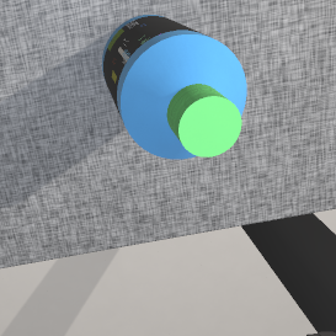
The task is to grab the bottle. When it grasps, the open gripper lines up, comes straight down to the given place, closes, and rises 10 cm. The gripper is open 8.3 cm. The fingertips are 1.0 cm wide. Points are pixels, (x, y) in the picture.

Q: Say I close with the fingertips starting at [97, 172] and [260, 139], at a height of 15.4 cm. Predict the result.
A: A finger catches its edge, and pushes it aside.
